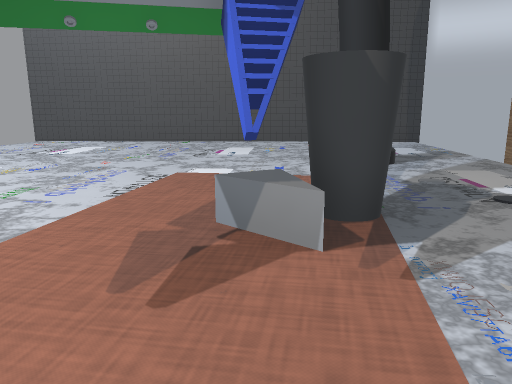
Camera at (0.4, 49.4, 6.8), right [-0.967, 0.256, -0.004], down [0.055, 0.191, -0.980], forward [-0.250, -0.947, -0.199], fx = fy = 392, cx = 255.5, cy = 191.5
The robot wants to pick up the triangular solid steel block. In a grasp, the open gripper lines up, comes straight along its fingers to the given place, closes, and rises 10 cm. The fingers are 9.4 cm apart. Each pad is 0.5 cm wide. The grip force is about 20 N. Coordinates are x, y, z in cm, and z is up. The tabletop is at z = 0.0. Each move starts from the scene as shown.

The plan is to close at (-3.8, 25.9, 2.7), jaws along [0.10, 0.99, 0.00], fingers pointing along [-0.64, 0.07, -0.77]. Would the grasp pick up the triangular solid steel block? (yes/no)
no

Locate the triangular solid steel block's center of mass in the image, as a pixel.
(269, 202)

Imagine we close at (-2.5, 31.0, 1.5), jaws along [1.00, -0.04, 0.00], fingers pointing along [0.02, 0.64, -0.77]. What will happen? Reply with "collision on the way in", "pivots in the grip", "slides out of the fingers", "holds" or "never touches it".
collision on the way in
